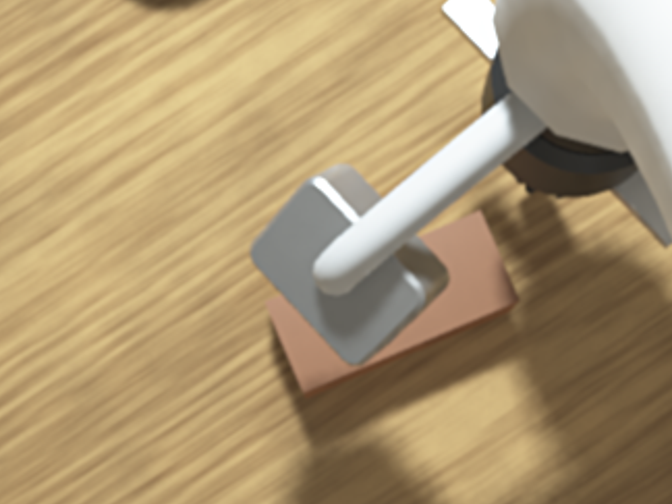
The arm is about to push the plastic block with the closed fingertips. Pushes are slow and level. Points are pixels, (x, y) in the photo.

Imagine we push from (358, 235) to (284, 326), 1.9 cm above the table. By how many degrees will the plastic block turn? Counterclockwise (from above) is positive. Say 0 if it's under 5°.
14
